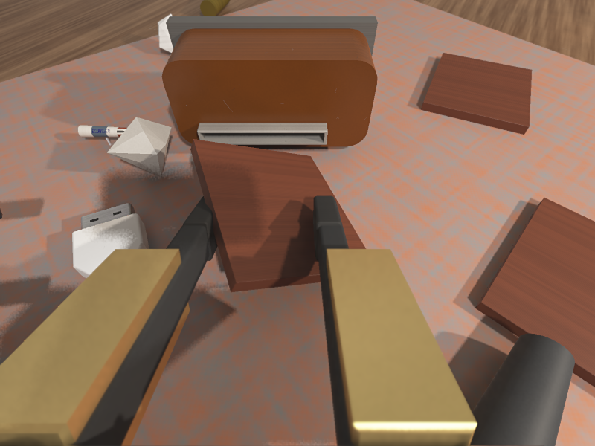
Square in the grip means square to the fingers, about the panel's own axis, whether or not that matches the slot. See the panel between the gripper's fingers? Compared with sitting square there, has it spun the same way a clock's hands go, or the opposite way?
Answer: It has spun the same way as a clock's hands, by 26.4°.

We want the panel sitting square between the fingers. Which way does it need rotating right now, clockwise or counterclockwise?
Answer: It needs rotating counterclockwise, by 26.4°.

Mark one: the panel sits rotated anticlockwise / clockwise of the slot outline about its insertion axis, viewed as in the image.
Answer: clockwise

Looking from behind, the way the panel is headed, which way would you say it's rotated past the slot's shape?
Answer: Clockwise.

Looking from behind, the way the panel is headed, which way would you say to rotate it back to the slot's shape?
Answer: Counterclockwise.

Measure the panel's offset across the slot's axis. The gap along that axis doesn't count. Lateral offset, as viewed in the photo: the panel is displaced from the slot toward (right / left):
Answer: Left

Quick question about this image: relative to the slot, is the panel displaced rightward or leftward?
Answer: It's displaced leftward.

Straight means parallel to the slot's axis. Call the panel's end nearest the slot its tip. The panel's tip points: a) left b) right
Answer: a
